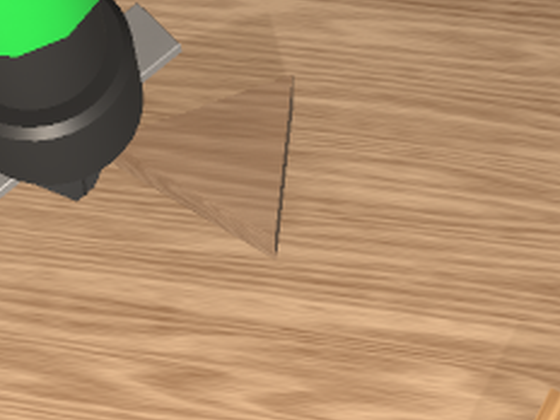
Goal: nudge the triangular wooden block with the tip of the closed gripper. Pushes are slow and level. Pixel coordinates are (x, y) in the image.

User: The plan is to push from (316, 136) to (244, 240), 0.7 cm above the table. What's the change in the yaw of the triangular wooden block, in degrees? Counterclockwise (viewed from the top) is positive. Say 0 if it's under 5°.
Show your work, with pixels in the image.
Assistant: In the image, it goes mostly down.
The center of mass is at (226, 162). Projected to the push's height, it's at (227, 167).
The push's line passes right of the center of mass.
Pushing down, right of the center of mass, turns it clockwise.
Answer: -21
